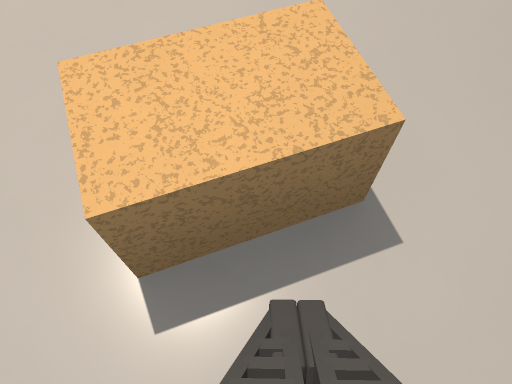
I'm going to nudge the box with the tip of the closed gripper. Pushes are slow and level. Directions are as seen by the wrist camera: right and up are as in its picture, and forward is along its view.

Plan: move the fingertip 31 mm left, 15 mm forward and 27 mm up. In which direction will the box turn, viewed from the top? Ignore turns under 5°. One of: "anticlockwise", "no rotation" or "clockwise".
clockwise

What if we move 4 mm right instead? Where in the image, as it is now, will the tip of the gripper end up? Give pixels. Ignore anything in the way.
(312, 315)

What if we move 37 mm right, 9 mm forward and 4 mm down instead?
(428, 319)
